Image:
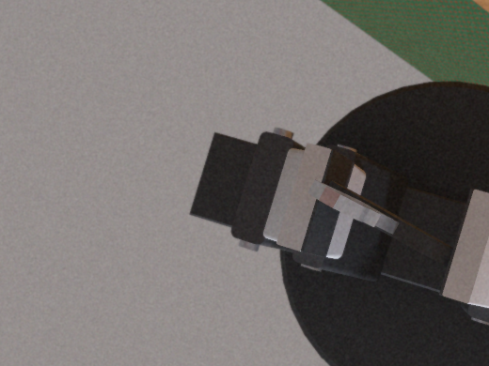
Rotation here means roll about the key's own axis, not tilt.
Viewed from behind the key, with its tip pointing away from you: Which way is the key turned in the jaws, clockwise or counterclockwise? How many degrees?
counterclockwise, 13°
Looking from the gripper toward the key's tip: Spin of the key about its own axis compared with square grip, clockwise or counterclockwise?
counterclockwise
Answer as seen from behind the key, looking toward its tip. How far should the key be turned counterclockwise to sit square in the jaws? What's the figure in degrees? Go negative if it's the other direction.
-13
